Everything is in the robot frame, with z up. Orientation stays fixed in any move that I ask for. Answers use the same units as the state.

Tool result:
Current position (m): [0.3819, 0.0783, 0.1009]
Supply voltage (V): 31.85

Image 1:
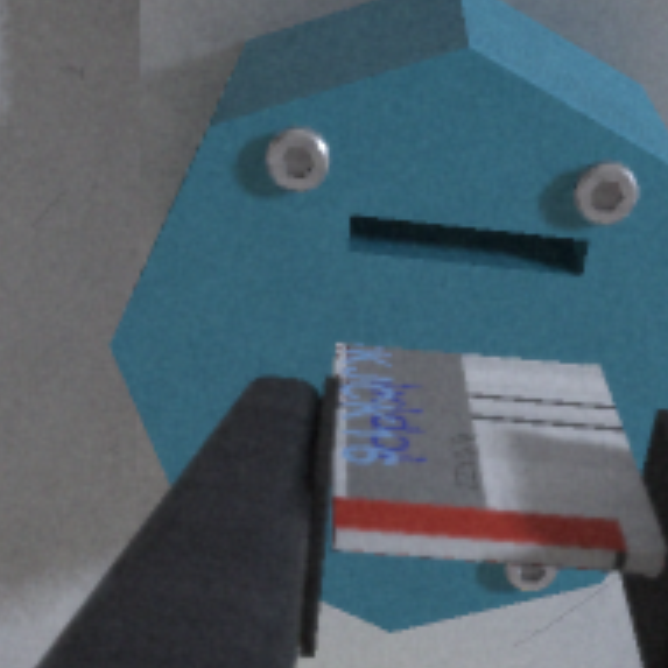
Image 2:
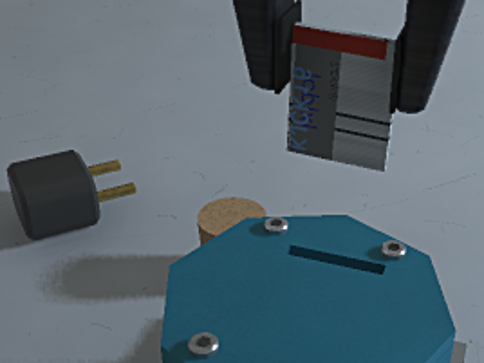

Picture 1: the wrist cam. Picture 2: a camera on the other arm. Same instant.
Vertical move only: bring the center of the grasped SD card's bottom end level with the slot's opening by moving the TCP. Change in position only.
[0.0000, 0.0000, -0.0302]
